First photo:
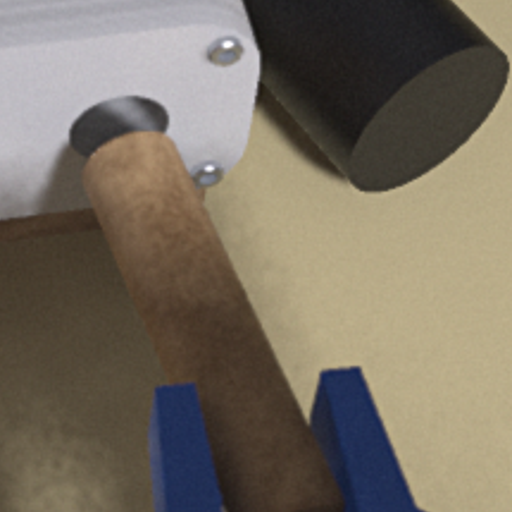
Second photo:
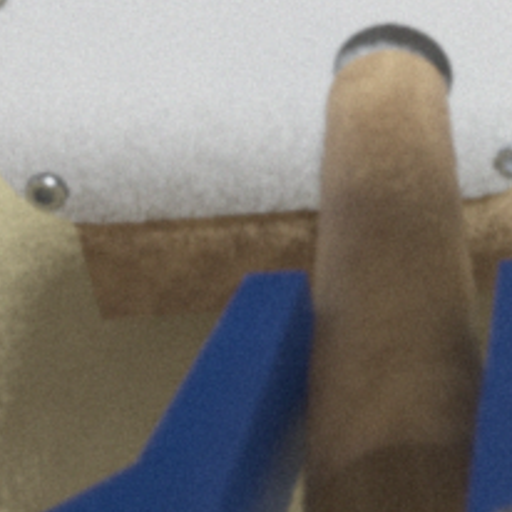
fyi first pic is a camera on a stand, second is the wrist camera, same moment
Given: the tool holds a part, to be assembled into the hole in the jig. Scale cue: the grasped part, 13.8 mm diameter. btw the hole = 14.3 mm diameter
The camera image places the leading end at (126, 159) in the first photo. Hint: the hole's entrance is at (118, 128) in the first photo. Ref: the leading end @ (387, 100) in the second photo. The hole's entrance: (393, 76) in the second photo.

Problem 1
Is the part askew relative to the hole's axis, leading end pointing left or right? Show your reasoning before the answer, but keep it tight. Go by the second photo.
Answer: Leading end at (387, 100)
50 mm back along its center line: (399, 424)
If it were straight, that would be at (300, 434)
The difference has a component of 93.7 px right
At about 13.29 px/mm, that's 93.7 / 13.29 = 7.1 mm
Its back end leans asin(7.1 / 50) = 8° that way, so its leading end points left
Answer: left
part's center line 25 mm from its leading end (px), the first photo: (194, 308)
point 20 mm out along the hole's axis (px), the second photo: (368, 170)
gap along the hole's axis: 5.2 mm
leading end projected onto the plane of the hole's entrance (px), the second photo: (393, 77)
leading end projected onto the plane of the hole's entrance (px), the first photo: (119, 129)
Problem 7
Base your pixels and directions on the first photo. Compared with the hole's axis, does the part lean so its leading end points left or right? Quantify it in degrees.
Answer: 8 degrees left
